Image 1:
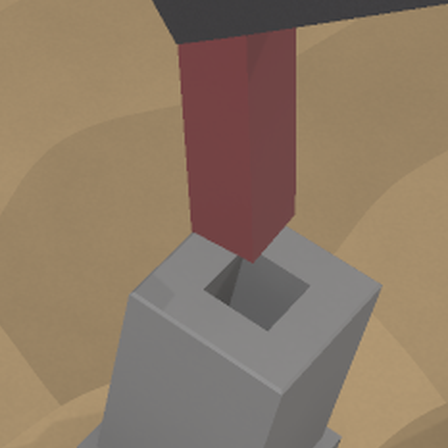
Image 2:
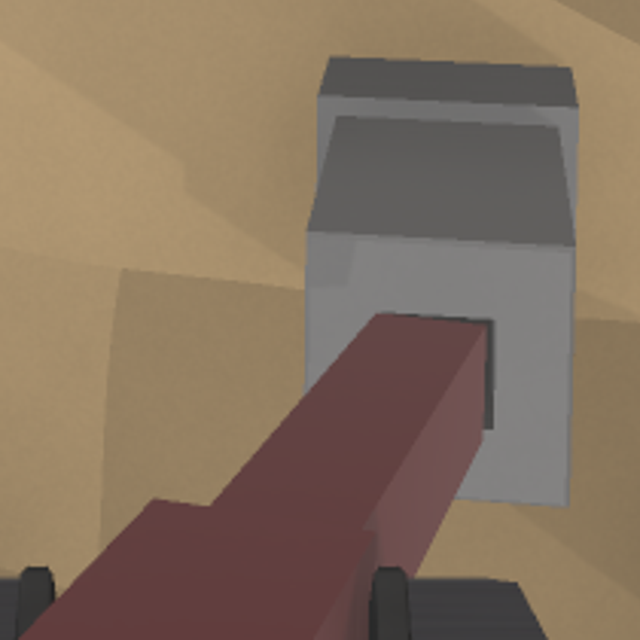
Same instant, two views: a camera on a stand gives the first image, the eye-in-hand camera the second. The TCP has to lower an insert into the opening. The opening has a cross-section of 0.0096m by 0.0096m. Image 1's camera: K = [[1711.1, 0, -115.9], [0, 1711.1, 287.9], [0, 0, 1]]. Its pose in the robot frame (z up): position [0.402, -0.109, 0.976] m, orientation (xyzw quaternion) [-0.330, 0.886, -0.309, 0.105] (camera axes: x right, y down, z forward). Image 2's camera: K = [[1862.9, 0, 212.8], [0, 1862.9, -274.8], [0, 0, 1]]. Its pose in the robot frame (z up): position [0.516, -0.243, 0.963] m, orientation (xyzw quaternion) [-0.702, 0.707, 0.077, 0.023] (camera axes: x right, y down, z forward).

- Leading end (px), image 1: [243, 224]
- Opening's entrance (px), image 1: [257, 287]
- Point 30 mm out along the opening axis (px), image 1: [308, 119]
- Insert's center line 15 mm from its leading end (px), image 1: [240, 142]
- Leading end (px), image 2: [429, 374]
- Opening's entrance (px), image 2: [437, 371]
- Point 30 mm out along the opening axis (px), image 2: [427, 555]
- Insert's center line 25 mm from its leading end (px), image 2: [361, 477]
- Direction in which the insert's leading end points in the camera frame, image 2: [0.29, 0.06, 0.96]
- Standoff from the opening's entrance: 10 mm
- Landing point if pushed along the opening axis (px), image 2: [432, 326]
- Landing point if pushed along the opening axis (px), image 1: [229, 273]
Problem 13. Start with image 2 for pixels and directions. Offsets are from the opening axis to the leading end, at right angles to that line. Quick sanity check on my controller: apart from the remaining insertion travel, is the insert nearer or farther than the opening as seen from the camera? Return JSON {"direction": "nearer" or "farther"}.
{"direction": "nearer"}
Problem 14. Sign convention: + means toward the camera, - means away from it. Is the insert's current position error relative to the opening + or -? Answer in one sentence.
The error is +.
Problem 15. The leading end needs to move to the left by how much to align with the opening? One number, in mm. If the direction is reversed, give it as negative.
-1
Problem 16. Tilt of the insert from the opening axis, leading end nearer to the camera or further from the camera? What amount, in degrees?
8° further
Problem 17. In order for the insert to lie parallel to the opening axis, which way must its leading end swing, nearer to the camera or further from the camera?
Nearer
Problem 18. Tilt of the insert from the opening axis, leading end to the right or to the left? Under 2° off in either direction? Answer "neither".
Right
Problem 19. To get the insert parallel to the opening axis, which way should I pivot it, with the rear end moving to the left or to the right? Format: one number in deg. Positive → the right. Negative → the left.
+9
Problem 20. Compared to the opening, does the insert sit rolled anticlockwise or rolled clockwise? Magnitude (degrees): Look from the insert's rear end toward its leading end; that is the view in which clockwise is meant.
0°
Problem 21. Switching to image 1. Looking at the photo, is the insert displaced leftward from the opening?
Yes
